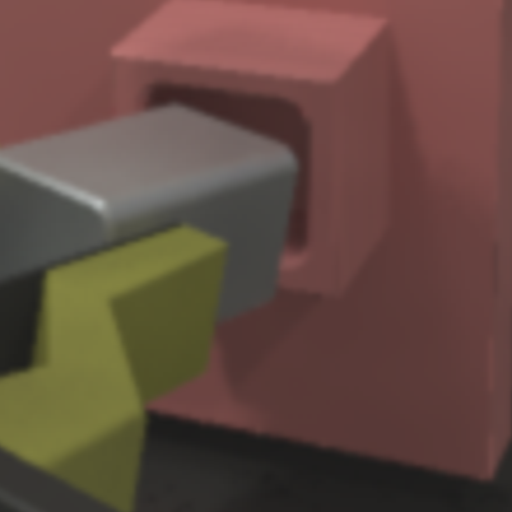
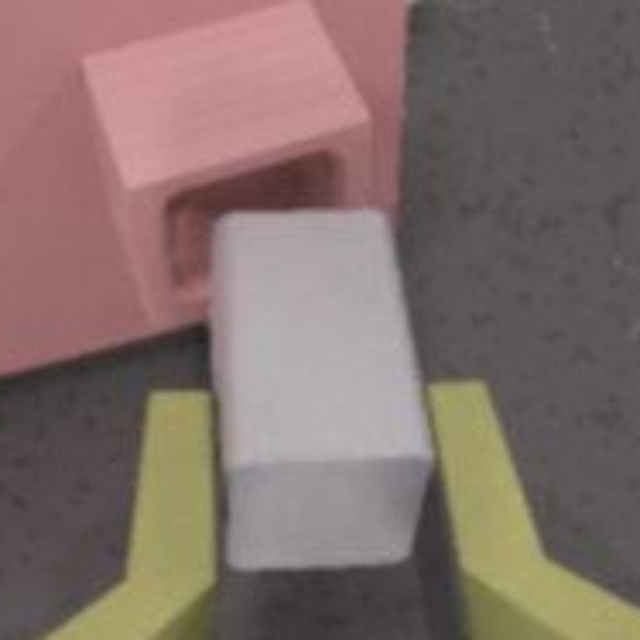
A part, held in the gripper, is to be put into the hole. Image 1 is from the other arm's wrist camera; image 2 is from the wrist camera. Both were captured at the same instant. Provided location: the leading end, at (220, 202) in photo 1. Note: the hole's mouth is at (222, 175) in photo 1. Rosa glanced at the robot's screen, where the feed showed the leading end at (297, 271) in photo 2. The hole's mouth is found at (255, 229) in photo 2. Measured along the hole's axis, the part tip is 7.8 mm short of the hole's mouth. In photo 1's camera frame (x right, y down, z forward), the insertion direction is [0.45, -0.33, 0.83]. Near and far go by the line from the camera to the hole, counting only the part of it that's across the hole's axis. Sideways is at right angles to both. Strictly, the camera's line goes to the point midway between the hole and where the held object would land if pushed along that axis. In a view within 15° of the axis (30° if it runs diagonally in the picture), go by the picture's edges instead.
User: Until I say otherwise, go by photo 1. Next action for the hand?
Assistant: Tilt the part's rear end 18 deg right, pivoting on its leading end. Twist it 6 deg counterclockwise, as seen from its rear end. Move the part 2.0 mm left and 1.8 mm to the far side. Then push it straight in.
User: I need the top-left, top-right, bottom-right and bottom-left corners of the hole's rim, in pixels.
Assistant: (140, 85), (303, 107), (305, 265), (147, 238)
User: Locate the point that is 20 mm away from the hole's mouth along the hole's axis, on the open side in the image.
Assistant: (160, 244)
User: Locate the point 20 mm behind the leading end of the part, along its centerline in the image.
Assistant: (116, 236)
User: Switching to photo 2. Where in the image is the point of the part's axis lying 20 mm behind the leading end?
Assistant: (312, 400)
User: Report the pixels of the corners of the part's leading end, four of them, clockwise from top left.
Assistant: (219, 214), (384, 210), (370, 323), (216, 327)
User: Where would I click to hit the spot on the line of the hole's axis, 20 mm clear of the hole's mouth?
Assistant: (311, 361)
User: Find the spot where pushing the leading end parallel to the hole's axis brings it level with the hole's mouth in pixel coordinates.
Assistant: (276, 222)
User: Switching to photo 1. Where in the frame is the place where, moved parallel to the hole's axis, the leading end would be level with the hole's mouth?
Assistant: (243, 176)
